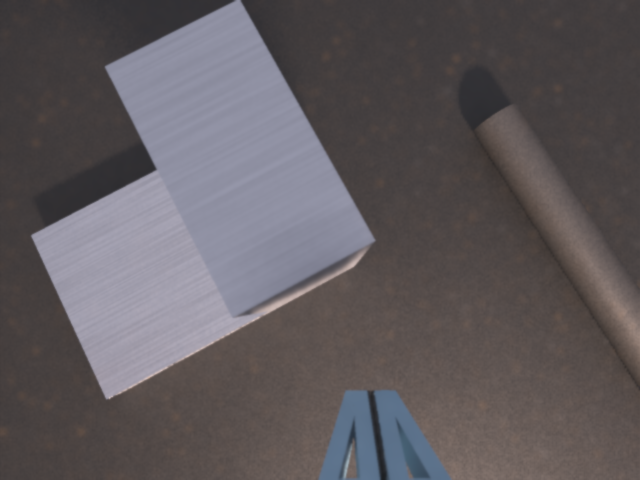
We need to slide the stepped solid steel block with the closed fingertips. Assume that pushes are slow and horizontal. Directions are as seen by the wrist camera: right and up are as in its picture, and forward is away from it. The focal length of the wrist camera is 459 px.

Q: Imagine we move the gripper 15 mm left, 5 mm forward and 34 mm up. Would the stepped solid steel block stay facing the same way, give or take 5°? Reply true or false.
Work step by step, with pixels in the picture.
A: The push goes from [370, 398] to [307, 251].
In the picture, it goes mostly up.
The center of mass is at [232, 213]. Projected to the push's height, it's at [213, 196].
The push's line passes right of the center of mass.
Pushing up, right of the center of mass, turns it counterclockwise.
Answer: false
